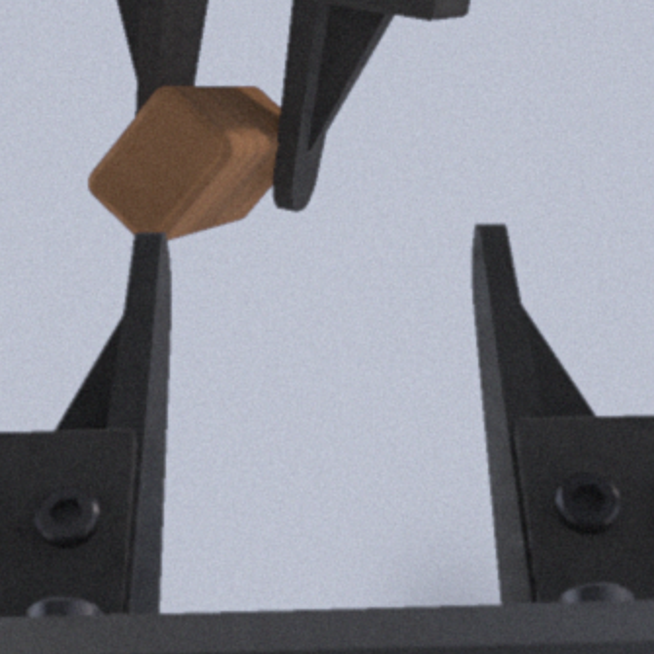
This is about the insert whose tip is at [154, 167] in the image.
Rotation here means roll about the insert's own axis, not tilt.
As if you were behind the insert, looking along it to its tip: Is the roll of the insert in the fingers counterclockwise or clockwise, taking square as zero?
Counterclockwise

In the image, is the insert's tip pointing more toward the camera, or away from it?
Toward

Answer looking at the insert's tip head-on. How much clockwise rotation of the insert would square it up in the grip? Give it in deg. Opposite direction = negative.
-31.2

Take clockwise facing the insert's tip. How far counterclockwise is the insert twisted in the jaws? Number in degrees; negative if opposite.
-31.2

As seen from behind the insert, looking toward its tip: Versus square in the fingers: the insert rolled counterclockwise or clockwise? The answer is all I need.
Counterclockwise
